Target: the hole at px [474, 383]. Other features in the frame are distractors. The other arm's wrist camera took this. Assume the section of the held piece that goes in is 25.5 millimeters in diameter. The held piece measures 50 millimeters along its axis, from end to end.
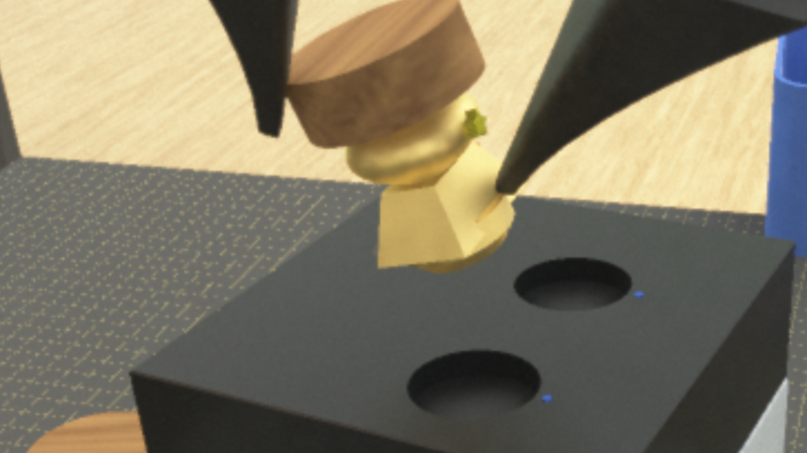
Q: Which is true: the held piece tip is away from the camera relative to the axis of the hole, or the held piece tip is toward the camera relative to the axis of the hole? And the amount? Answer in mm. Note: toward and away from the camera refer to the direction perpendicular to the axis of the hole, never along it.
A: Away, 22 mm

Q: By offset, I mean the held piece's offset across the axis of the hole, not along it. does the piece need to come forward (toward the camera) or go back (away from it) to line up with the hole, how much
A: forward, 22 mm

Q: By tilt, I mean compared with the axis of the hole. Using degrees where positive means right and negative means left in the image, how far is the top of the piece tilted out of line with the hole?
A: -19°
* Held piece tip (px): [465, 249]
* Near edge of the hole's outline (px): [476, 419]
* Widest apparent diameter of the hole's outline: 134 px
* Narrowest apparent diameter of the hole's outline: 69 px
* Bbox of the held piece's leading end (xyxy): [426, 225, 505, 273]
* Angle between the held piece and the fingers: 53°
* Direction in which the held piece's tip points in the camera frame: [0.36, 0.80, 0.49]

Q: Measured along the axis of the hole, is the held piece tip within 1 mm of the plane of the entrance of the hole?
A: No
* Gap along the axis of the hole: 21 mm
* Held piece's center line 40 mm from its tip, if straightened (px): [452, 66]
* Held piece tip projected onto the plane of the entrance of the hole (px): [471, 333]
